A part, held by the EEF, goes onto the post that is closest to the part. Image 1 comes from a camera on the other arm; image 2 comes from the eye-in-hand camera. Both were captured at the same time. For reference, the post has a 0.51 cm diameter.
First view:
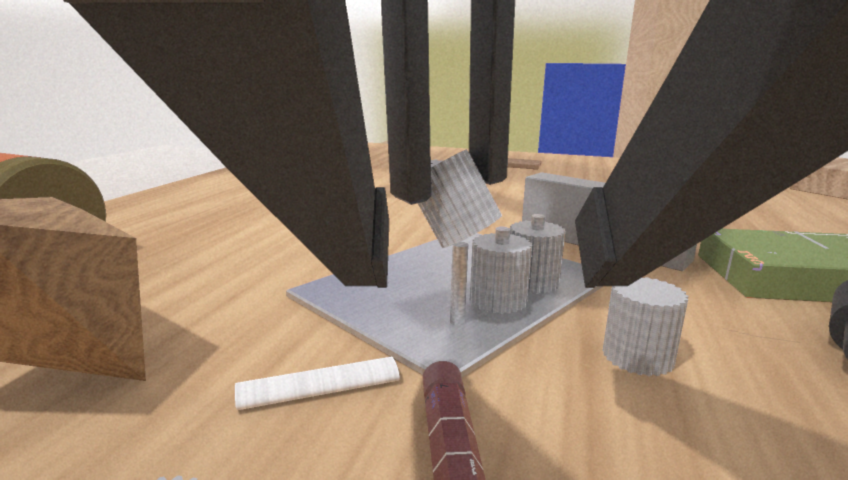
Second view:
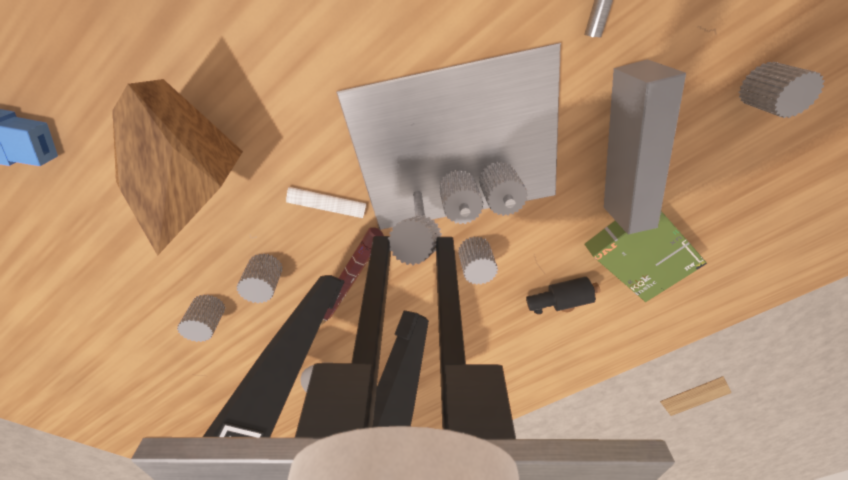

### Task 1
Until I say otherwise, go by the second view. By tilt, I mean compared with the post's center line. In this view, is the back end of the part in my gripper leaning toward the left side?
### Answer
Yes

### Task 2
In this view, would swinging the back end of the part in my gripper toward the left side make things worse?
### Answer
Yes

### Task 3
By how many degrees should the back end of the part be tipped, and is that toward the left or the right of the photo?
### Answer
14°, toward the right.

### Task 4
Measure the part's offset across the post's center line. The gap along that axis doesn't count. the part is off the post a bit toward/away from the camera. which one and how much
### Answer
away, 5.1 mm

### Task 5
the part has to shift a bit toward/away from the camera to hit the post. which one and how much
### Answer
toward, 5.1 mm

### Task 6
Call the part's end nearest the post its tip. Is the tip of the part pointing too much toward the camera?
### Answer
No

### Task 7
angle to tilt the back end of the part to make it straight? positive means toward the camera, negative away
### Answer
-30°
